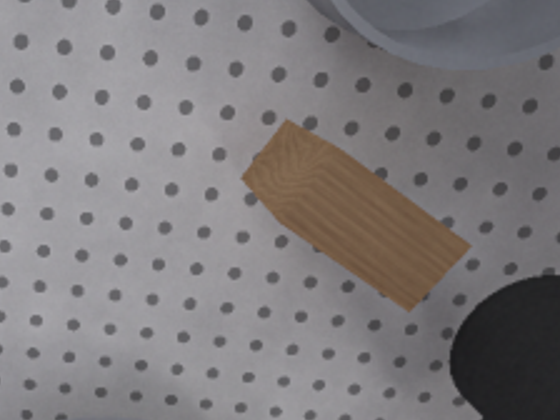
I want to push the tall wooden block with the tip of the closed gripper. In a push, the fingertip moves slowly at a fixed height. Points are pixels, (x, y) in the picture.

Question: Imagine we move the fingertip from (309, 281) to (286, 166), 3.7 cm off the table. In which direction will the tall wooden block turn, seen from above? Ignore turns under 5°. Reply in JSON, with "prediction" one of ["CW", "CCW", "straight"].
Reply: {"prediction": "CW"}
